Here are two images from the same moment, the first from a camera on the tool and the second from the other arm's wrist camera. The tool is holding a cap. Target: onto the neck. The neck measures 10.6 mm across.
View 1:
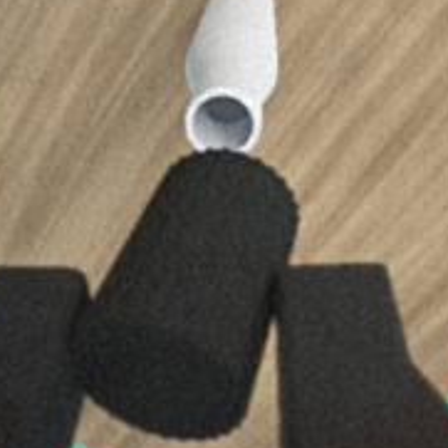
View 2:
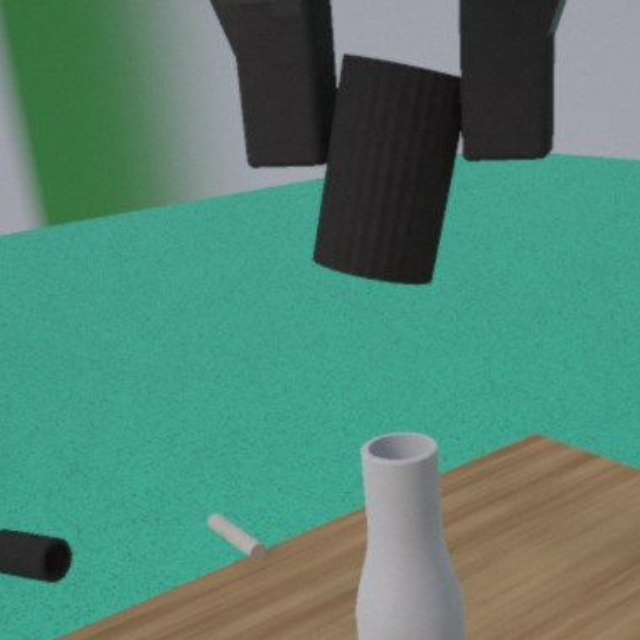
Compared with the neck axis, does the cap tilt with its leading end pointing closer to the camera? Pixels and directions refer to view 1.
yes

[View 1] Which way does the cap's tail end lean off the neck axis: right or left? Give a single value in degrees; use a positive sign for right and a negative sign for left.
-11

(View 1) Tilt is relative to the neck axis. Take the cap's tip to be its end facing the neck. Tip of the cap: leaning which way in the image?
Right

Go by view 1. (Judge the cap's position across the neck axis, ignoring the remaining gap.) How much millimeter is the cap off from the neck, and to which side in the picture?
2 mm to the right

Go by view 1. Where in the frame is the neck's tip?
[222, 124]

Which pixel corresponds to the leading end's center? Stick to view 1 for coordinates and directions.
[228, 209]

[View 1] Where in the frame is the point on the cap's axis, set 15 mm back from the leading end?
[186, 309]

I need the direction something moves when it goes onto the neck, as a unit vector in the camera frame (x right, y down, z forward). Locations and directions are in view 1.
[-0.03, -0.43, 0.90]

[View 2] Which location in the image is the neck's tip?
[399, 446]

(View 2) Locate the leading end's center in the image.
[372, 270]

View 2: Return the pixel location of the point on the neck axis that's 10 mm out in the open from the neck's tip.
[394, 377]

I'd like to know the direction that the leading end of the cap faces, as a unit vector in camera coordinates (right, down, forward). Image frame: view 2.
[-0.18, 0.92, 0.36]

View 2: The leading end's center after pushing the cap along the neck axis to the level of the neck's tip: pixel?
[385, 446]

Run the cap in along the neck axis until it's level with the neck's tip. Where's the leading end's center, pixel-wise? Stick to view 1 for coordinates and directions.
[236, 123]
